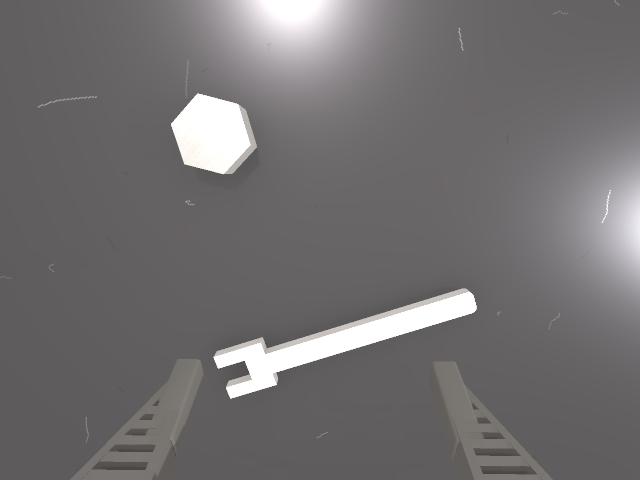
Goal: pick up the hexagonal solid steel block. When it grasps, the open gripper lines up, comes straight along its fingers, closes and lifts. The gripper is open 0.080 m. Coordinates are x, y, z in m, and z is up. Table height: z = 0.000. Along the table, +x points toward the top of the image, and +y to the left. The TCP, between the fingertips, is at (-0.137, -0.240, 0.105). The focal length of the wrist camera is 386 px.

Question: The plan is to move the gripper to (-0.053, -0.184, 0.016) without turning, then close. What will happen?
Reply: It's held firmly, and lifts cleanly.
